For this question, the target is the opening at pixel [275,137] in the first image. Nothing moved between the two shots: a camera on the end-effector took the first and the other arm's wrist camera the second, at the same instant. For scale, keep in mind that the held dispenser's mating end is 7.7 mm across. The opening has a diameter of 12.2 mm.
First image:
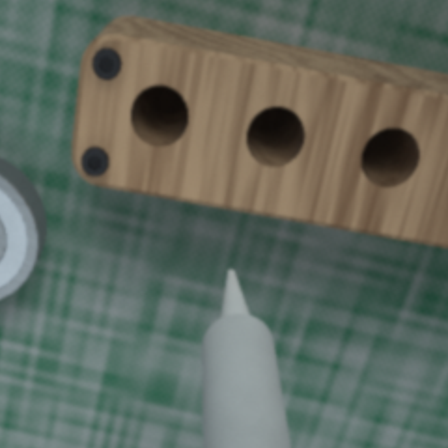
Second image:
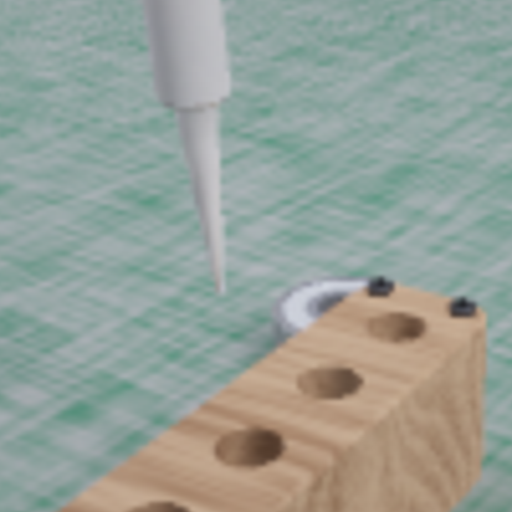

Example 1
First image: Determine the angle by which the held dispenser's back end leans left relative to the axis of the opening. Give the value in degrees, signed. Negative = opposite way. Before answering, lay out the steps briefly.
Tip at (231, 272)
50 mm back along its center line: (240, 375)
If it were straight, that would be at (233, 369)
The difference has a component of 6.7 px right
At about 5.89 px/mm, that's 6.7 / 5.89 = 1.1 mm
Its back end leans asin(1.1 / 50) = 1° that way, so its tip points left
So: -1
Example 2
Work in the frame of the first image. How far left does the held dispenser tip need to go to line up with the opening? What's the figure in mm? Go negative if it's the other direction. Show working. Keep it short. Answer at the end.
Tip at (231, 272), opening at (275, 137)
Gap along the axis ≈ 10.0 mm
Pushed straight in, it lands at (230, 258)
Its miss has a component of 38.9 px left
Scale that way ≈ 4.65 px/mm
Offset = 38.9 / 4.65 = 8.4 mm
So: -8.4
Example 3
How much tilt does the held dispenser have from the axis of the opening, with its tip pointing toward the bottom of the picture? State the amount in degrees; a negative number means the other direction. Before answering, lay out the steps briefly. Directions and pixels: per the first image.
Tip at (231, 272)
50 mm back along its center line: (240, 375)
If it were straight, that would be at (233, 369)
The difference has a component of 6.6 px toward the bottom of the picture
At about 5.4 px/mm, that's 6.6 / 5.4 = 1.2 mm
Its back end leans asin(1.2 / 50) = 1° that way, so its tip points toward the top of the picture
So: -1
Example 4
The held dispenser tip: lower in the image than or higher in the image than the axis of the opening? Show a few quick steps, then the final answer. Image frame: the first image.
Tip at (231, 272), opening at (275, 137)
Gap along the axis ≈ 10.0 mm
Pushed straight in, it lands at (230, 258)
Its miss has a component of 121.3 px toward the bottom of the picture
Scale that way ≈ 4.7 px/mm
Offset = 121.3 / 4.7 = 25.8 mm
So: lower
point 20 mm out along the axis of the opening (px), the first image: (280, 159)
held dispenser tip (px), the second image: (220, 292)
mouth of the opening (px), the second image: (329, 382)
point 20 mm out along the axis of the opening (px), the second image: (324, 283)
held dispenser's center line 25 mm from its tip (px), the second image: (203, 167)
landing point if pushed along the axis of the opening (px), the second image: (224, 338)
